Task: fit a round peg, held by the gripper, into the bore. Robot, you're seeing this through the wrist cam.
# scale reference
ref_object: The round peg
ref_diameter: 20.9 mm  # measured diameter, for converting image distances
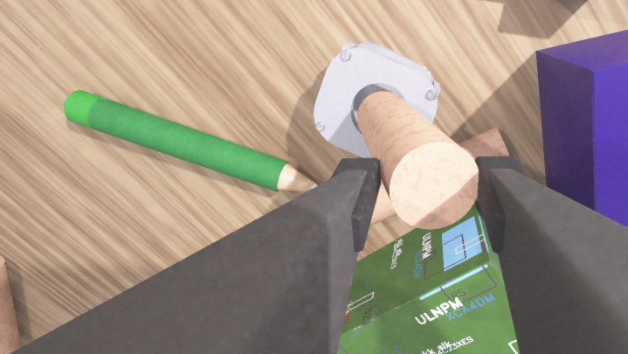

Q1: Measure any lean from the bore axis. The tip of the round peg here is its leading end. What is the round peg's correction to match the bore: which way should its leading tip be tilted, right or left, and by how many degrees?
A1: Right, 14 degrees
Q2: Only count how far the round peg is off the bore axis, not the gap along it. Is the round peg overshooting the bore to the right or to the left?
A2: right
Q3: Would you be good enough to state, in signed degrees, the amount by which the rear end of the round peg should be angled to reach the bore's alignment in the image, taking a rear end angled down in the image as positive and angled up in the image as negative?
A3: +2°
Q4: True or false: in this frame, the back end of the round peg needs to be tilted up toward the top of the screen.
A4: False
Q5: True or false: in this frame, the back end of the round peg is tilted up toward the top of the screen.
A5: True
